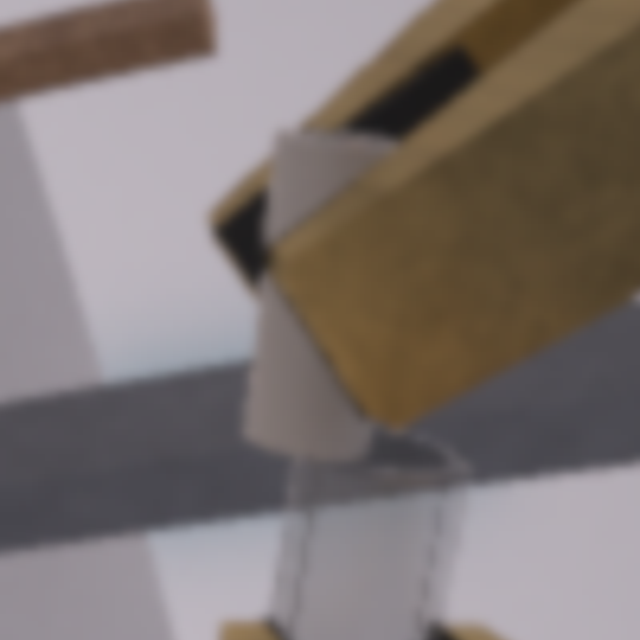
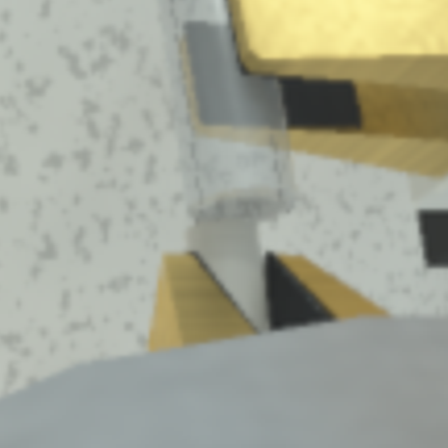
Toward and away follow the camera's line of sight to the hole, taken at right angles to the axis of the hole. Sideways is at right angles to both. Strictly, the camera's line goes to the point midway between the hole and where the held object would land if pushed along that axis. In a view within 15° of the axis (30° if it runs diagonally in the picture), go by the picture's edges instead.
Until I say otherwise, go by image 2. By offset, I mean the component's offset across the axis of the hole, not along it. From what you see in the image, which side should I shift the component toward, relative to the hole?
The right
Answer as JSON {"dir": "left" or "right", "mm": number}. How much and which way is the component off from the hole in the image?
{"dir": "left", "mm": 2.0}
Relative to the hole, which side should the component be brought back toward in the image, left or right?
Right
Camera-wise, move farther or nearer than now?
Nearer
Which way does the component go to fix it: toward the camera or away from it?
Toward the camera, 3.9 mm.
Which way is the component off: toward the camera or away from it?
Away from the camera, 3.9 mm.
